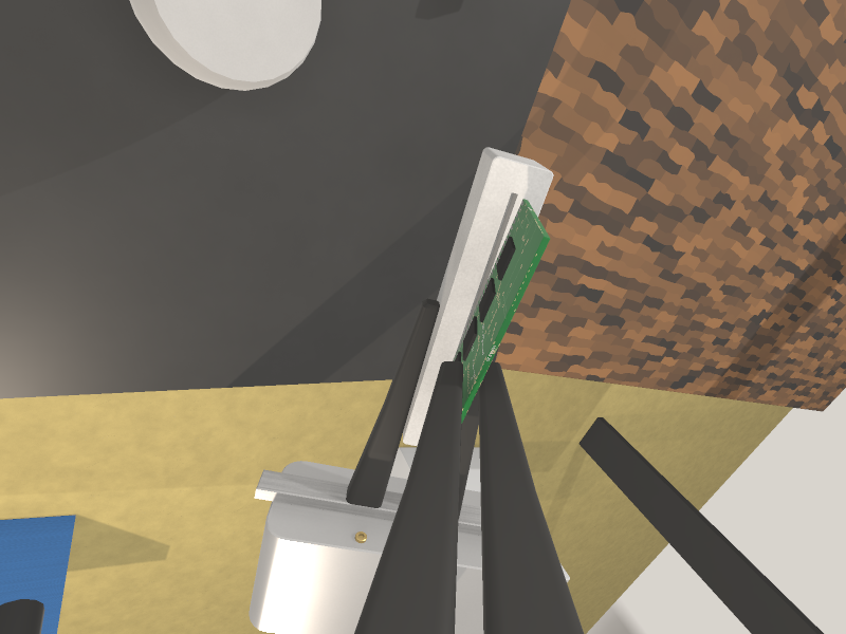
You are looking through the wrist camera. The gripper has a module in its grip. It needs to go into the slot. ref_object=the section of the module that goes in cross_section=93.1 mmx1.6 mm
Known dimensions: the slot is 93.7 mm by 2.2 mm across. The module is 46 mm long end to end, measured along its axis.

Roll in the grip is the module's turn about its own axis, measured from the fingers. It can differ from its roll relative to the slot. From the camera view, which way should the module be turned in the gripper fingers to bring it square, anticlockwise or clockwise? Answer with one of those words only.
anticlockwise

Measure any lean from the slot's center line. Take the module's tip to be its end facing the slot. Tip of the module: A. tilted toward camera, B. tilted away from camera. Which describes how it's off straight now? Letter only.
B

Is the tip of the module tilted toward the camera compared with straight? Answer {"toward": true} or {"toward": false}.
{"toward": false}

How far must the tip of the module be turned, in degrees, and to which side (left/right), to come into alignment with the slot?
6 degrees, left

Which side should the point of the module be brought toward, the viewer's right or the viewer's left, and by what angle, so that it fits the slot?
The viewer's left, 6°

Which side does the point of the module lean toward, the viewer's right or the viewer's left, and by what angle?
The viewer's right, 6°

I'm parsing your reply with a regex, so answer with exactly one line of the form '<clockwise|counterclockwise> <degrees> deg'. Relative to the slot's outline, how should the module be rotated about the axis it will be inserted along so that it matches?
counterclockwise 4 deg

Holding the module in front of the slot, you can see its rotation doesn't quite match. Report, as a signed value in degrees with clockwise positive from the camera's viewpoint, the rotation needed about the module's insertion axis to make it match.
-4 degrees

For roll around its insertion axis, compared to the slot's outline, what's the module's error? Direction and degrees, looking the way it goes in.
Clockwise 4°
